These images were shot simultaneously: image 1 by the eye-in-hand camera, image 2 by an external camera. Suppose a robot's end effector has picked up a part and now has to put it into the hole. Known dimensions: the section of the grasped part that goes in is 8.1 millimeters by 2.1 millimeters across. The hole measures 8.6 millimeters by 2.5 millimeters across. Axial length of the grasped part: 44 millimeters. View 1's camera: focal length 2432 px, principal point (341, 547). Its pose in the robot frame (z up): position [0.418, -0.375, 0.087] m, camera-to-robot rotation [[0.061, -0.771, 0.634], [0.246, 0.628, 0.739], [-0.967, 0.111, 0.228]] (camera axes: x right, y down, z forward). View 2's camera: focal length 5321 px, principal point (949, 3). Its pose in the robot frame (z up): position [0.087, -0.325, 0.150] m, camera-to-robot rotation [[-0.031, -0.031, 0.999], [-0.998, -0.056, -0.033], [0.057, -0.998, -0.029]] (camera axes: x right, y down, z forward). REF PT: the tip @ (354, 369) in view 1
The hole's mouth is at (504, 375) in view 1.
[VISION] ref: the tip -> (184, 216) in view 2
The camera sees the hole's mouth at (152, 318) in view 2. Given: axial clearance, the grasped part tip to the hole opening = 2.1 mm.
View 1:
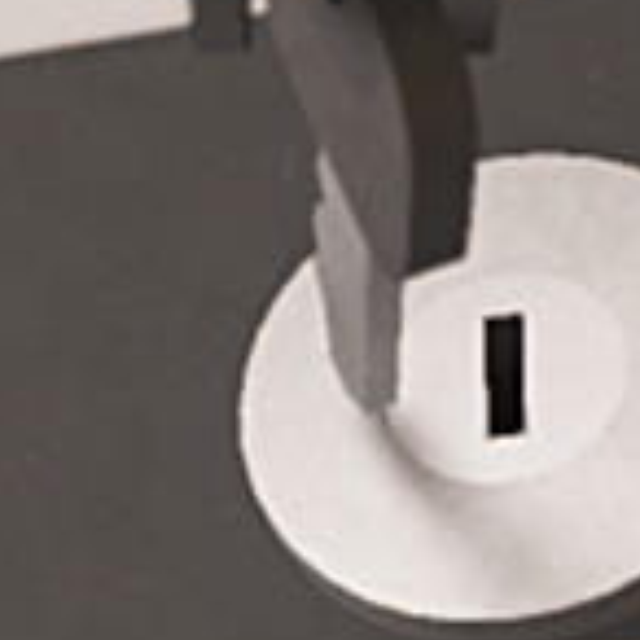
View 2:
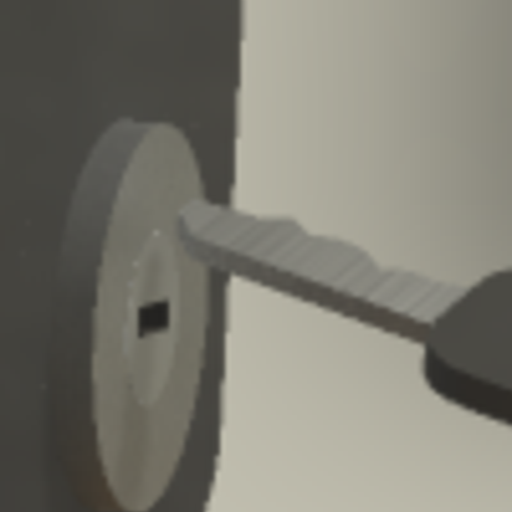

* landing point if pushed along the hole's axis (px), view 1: (363, 389)
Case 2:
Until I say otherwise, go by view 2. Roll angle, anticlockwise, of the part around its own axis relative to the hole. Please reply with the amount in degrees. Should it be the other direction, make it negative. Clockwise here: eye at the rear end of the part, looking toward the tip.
21
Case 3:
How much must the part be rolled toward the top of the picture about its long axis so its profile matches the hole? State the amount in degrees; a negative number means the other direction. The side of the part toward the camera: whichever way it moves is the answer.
21
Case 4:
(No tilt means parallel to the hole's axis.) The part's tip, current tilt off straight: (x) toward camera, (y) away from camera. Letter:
y
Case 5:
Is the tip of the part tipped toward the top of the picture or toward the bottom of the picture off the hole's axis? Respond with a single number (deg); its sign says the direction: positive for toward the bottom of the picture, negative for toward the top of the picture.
-15
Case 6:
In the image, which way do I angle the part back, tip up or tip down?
Tip down
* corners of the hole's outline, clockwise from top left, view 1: (482, 316), (524, 310), (528, 436), (484, 441)
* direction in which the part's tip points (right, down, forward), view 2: [-0.91, -0.31, 0.27]
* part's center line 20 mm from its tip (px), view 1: (355, 193)
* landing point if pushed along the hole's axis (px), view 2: (159, 214)
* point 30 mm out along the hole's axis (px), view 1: (378, 25)
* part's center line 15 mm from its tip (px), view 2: (350, 277)
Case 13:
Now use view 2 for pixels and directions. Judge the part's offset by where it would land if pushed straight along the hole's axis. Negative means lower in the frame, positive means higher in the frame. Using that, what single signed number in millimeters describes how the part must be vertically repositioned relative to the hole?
-8.3 mm
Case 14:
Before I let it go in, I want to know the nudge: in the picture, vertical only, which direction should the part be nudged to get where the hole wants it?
Down
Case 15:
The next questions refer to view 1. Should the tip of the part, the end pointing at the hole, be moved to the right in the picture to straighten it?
Yes
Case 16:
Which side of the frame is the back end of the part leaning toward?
Right
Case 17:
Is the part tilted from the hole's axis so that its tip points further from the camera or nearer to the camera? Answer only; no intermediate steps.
further
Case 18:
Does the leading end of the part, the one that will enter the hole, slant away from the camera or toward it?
away
